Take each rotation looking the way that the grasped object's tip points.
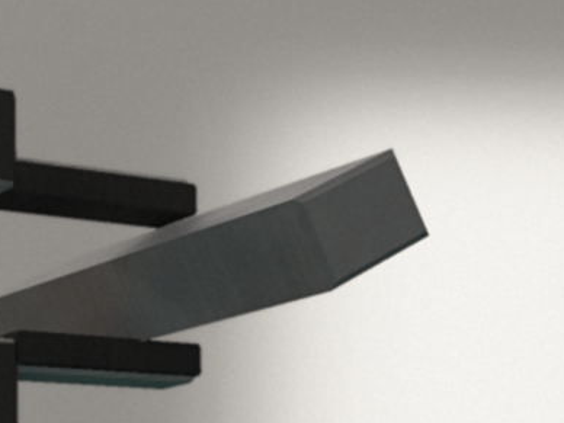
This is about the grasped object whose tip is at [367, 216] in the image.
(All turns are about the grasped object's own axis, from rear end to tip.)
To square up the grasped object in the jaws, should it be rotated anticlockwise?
yes
